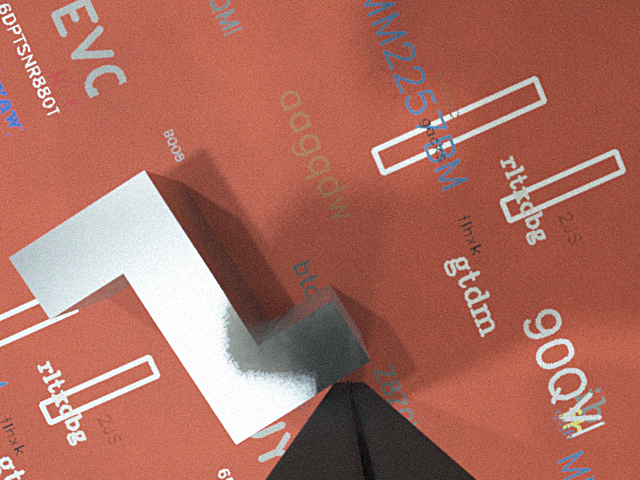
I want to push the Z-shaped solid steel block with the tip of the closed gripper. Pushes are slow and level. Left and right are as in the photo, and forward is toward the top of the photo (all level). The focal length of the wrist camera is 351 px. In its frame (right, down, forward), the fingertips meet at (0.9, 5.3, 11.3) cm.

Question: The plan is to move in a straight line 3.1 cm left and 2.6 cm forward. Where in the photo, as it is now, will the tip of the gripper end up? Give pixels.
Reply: (253, 324)

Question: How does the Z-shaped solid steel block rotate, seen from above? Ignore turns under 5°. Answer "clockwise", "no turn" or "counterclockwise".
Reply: no turn

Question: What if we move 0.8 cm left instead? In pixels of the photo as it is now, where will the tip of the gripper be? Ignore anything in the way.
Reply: (325, 405)
